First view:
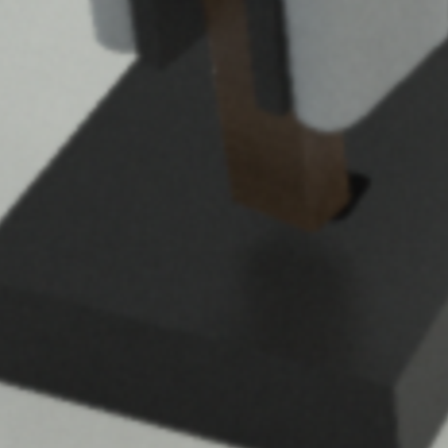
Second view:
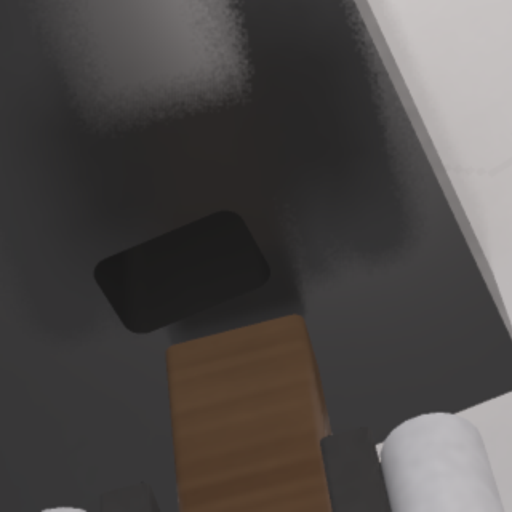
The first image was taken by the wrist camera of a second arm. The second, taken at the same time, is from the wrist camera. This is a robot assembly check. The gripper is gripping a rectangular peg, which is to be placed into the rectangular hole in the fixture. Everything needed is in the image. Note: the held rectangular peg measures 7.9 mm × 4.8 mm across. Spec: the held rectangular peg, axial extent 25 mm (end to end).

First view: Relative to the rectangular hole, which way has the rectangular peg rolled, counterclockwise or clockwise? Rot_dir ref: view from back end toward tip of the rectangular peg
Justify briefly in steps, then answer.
Across its tip, its midline runs from x=247, y=181 to x=333, y=215
Matched to the rectangular hole, that would run from x=242, y=186 to x=338, y=209
So it's rolled about 10° clockwise
Answer: Clockwise
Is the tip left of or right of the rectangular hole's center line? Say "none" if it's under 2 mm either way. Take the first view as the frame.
none
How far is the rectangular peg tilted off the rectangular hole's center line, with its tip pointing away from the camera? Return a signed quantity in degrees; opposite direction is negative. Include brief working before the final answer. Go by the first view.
Tip at x=290, y=198
10 mm back along its center line: x=276, y=93
If it were straight, that would be at x=278, y=91
The difference has a component of 1.5 px towards the camera
At about 8.47 px/mm, that's 1.5 / 8.47 = 0.2 mm
Its back end leans asin(0.2 / 10) = 1° that way, so its tip points away from the camera
Answer: 1
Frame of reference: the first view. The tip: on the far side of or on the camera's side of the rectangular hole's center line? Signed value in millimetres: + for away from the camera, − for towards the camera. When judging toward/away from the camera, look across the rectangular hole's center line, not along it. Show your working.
The first view: tip at x=290, y=198, rectangular hole at x=306, y=187
The second view: tip at x=242, y=361, rectangular hole at x=182, y=273
Let g be the gap along the axis, d the offset away from the first view's camera, and s the offset to the right in the first view
s ≈ -1.3 mm
In the first view it looks -0.6 mm out along the axis: 0.77 g + 0.64 d = -0.6
In the second view it looks 5.2 mm out along the axis: 0.61 g - 0.51 d - 0.6 s = 5.2
Solving: g = 3.2 mm, d = -4.8 mm
Answer: -4.8
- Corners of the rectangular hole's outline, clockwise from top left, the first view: x=270, y=152, x=376, y=177, x=343, y=224, x=236, y=198
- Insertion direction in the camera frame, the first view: [0.03, 0.81, 0.59]
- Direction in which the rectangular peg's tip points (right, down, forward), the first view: [0.05, 0.80, 0.60]
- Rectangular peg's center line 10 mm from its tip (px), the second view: x=261, y=494
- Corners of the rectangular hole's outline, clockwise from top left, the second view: x=86, y=266, x=234, y=204, x=277, y=280, x=132, y=339
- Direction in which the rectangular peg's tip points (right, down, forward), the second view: [-0.12, -0.53, 0.84]
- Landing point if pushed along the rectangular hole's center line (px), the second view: x=237, y=324
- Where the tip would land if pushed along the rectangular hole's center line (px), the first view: x=293, y=230
